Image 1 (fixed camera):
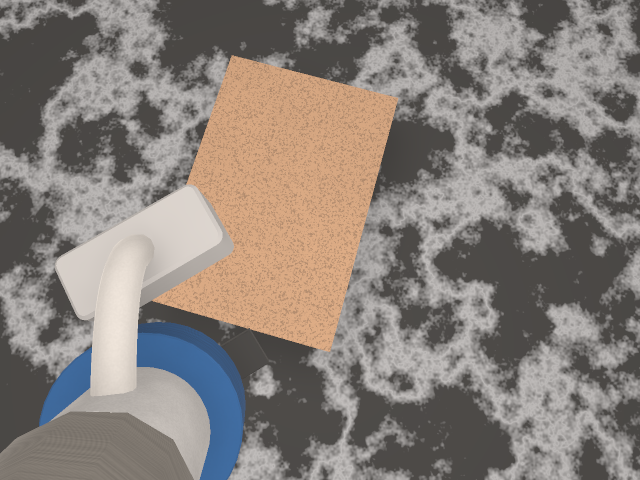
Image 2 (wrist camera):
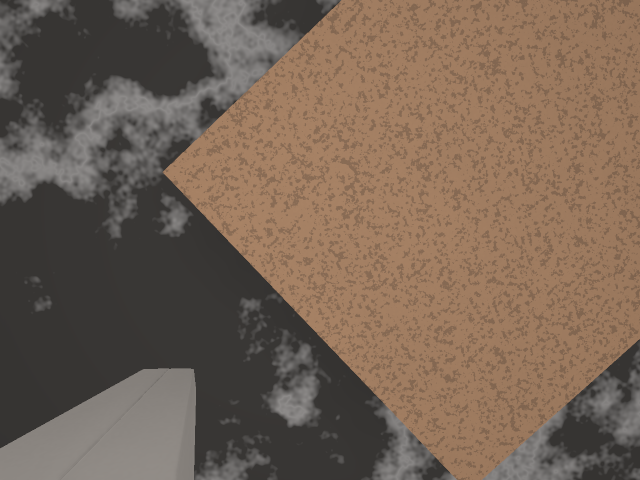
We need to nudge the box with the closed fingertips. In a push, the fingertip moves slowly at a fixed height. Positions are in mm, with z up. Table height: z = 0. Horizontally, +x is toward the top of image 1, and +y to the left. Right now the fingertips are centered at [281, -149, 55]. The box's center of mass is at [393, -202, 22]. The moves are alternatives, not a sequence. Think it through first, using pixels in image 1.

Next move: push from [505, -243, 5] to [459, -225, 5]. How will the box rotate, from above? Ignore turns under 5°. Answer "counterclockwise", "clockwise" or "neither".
Center of mass: [280, 203]
Path: [334, 74] to [312, 128]
Looking along the push, its line passes 2 mm right of the center of mass.
That leaves almost no lever to turn it.
Answer: neither

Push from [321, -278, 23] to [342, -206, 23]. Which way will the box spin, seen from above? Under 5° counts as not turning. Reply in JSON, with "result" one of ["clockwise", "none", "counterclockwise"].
Center of mass: [280, 203]
Path: [388, 302] to [284, 273]
Looking along the push, its line passes 48 mm left of the center of mass.
Pushing on the left turns it clockwise.
Answer: {"result": "clockwise"}

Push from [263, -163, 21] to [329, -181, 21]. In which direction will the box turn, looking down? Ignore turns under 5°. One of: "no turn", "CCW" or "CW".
Center of mass: [280, 203]
Path: [218, 389] to [249, 291]
Looking along the push, its line passes 3 mm left of the center of mass.
That leaves almost no lever to turn it.
Answer: no turn

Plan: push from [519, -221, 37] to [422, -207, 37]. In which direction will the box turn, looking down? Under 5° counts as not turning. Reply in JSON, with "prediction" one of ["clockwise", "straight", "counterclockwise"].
Center of mass: [280, 203]
Path: [306, 34] to [285, 157]
The line of the push goes through the center of mass.
That leaves almost no lever to turn it.
Answer: {"prediction": "straight"}

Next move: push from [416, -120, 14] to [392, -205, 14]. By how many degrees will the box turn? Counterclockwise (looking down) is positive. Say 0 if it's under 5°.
Center of mass: [280, 203]
Path: [172, 176] to [285, 206]
The line of the push goes through the center of mass.
That leaves almost no lever to turn it.
Answer: 0

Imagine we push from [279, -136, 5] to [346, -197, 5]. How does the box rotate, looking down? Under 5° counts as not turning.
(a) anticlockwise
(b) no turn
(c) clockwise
Center of mass: [280, 203]
Path: [187, 363] to [273, 270]
Looking along the push, its line passes 27 mm right of the center of mass.
Pushing on the right turns it counterclockwise.
Answer: a
